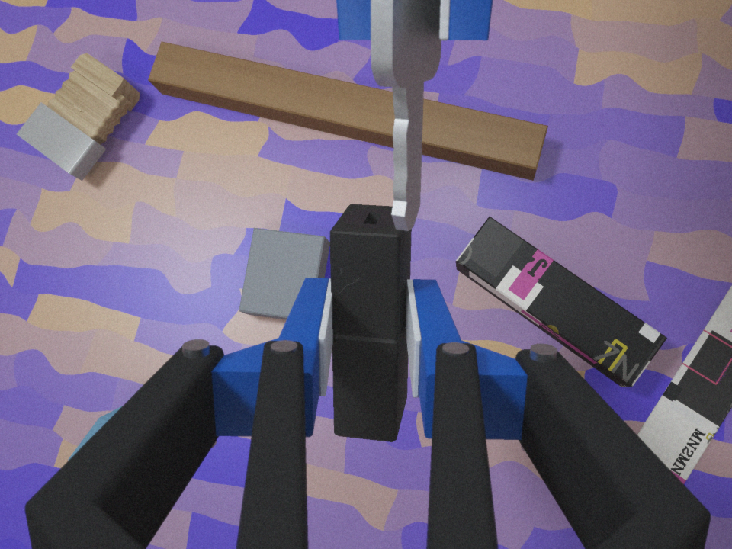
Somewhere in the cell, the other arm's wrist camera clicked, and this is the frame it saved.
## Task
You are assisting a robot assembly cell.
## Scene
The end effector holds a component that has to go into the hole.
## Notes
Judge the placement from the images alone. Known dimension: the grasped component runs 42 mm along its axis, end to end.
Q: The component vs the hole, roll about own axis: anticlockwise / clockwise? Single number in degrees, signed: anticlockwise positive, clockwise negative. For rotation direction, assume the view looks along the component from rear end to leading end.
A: -15

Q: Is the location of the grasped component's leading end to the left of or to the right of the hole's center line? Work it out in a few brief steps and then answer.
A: Leading end at [404, 228], hole at [372, 218]
Gap along the axis ≈ 10.9 mm
Pushed straight in, it lands at [403, 288]
Its miss has a component of 30.9 px to the right
Scale that way ≈ 5.11 px/mm
Offset = 30.9 / 5.11 = 6.0 mm
So: right

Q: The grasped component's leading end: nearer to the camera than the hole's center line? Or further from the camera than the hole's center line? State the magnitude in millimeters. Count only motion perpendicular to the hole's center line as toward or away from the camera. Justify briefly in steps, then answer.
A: Leading end at [404, 228], hole at [372, 218]
Gap along the axis ≈ 10.9 mm
Pushed straight in, it lands at [403, 288]
Its miss has a component of 68.6 px nearer to the camera
Scale that way ≈ 1.79 px/mm
Offset = 68.6 / 1.79 = 38.3 mm
So: 38.3 mm nearer

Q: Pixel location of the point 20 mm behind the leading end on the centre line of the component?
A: [407, 104]

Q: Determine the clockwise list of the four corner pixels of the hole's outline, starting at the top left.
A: [369, 212], [382, 213], [375, 224], [362, 223]

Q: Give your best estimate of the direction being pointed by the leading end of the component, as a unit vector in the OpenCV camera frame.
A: [0.00, 0.92, 0.38]

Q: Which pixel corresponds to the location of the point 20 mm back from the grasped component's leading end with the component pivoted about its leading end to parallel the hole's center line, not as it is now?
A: [407, 104]
